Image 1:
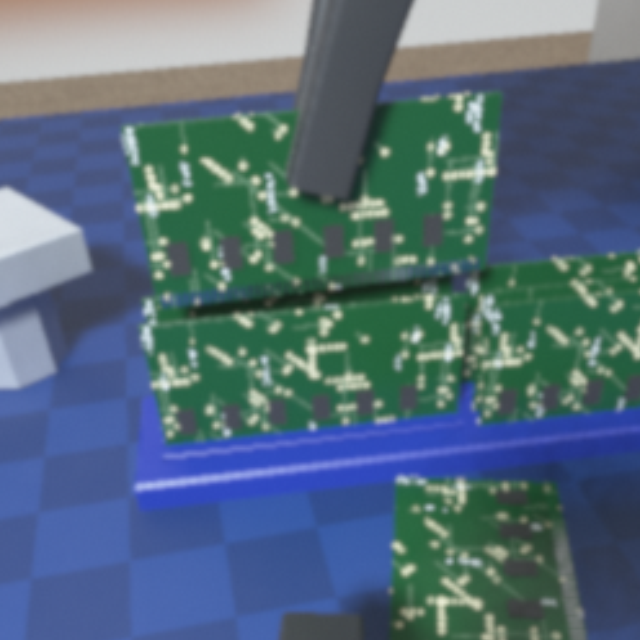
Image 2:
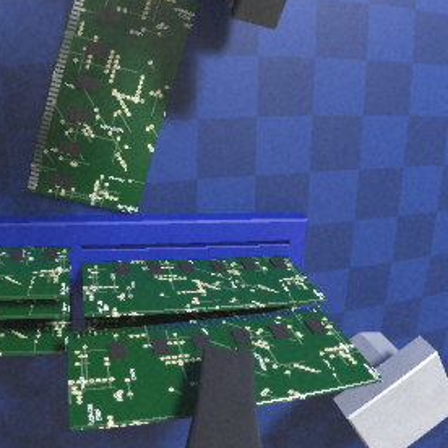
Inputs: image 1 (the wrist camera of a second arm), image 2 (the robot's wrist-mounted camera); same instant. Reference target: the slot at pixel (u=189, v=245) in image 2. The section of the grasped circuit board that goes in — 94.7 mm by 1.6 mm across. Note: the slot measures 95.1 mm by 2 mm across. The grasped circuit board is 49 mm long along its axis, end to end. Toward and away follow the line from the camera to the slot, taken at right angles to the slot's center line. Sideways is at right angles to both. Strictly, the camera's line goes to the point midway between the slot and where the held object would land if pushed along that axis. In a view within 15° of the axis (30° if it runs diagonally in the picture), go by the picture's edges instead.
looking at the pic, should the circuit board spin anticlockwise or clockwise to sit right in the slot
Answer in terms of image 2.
clockwise
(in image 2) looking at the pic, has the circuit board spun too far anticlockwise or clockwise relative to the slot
anticlockwise
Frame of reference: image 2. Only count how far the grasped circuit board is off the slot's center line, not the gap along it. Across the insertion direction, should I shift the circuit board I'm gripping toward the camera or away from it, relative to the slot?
I should shift it toward the camera.
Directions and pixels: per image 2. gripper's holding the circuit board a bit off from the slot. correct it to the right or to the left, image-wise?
to the right
